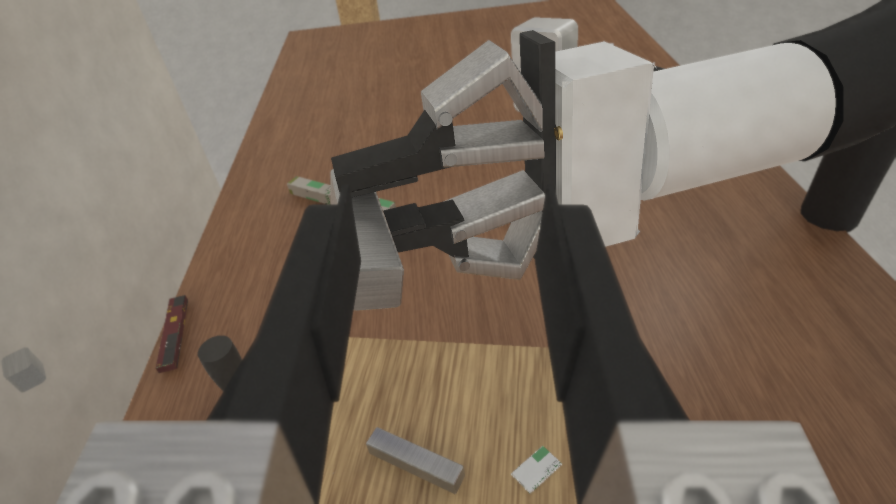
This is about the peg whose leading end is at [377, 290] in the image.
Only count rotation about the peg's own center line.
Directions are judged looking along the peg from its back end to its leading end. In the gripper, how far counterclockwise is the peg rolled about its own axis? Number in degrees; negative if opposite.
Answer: 14
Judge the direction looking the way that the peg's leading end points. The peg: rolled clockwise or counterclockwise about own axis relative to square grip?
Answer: counterclockwise
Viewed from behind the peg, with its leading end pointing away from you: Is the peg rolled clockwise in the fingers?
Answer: no
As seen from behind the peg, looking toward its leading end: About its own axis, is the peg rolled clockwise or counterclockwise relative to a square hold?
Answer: counterclockwise
